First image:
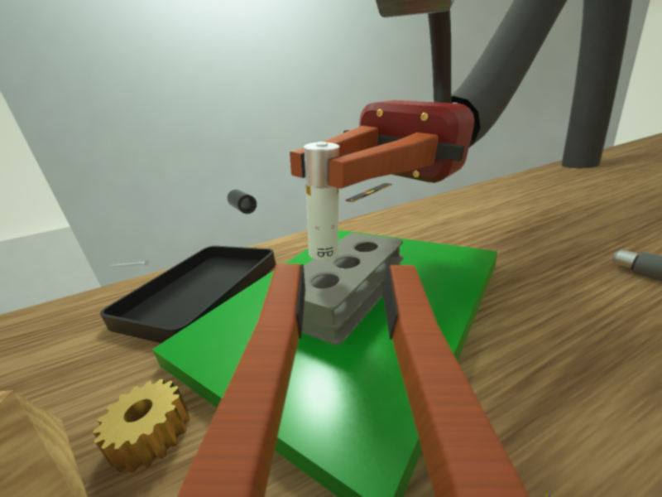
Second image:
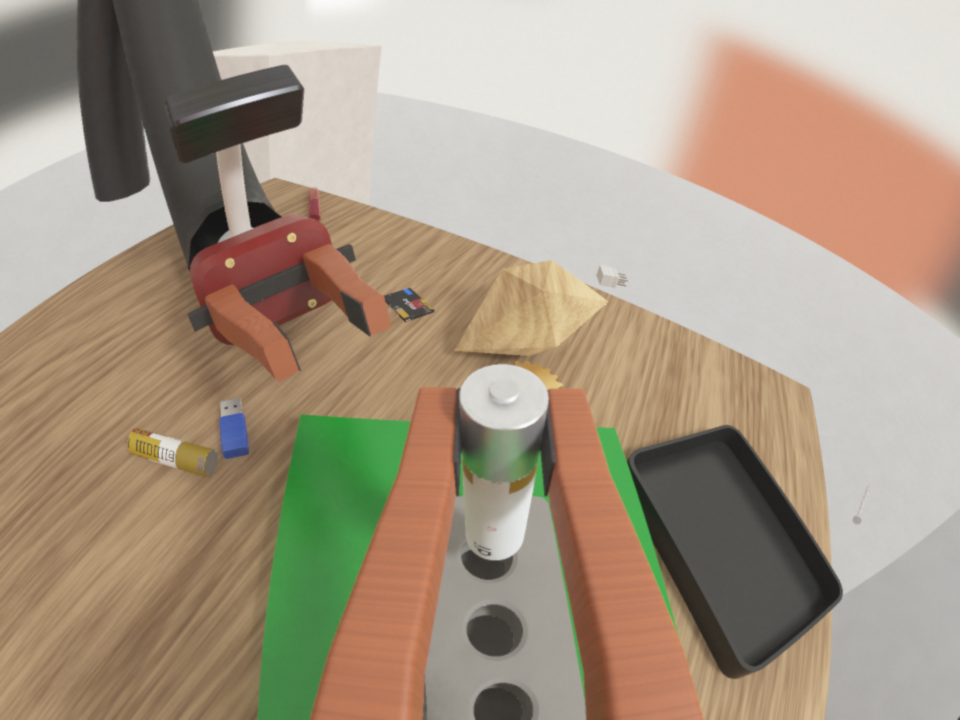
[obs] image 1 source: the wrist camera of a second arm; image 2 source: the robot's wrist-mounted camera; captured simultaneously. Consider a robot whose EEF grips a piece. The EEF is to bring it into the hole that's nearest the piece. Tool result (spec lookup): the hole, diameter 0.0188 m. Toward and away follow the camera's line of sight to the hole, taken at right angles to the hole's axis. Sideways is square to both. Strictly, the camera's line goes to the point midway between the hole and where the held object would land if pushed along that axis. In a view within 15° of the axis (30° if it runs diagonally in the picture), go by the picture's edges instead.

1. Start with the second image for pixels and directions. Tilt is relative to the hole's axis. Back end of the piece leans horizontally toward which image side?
Left
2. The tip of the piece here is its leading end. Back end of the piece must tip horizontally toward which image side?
Right
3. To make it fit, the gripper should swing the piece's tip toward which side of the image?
Left
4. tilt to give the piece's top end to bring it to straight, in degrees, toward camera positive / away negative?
-4°
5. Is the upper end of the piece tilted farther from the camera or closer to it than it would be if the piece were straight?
closer
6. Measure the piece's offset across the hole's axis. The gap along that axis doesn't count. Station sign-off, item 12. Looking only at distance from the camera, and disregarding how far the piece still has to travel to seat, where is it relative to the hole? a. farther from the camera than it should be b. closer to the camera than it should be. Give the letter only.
b
